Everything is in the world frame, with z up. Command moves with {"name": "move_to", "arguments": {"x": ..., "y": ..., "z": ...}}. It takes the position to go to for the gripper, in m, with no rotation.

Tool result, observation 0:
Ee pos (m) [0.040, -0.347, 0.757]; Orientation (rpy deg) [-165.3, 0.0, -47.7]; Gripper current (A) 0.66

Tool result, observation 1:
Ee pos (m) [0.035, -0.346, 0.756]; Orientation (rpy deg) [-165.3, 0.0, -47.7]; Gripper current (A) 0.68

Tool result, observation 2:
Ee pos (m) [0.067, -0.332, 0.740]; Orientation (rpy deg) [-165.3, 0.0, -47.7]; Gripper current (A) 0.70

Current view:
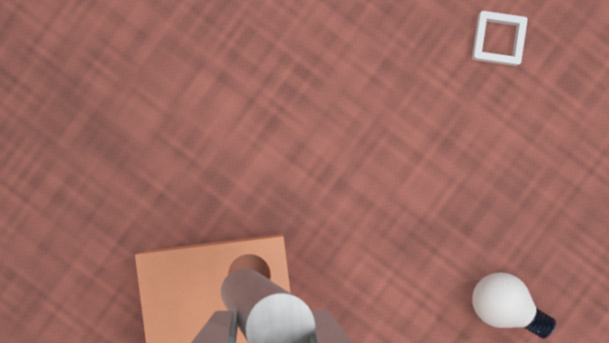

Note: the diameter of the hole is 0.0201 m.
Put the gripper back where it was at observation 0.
{"name": "move_to", "arguments": {"x": 0.040, "y": -0.347, "z": 0.757}}
